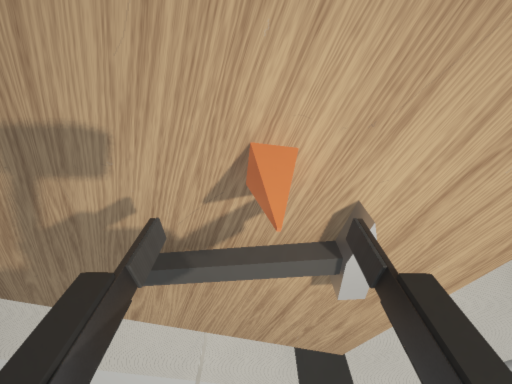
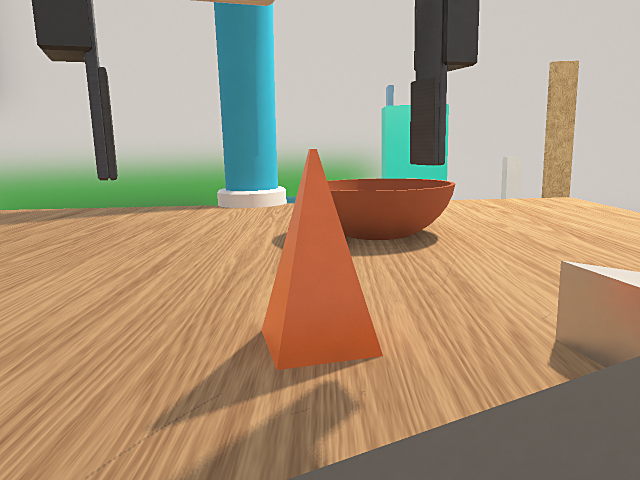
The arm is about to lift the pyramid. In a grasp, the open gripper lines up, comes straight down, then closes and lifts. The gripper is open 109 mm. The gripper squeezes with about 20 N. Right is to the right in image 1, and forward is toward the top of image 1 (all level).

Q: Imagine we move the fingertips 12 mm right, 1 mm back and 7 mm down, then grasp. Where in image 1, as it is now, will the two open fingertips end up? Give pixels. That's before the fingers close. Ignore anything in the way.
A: (188, 220) and (363, 221)

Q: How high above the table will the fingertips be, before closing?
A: 60 mm

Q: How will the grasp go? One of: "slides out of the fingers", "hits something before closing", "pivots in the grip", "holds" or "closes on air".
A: holds
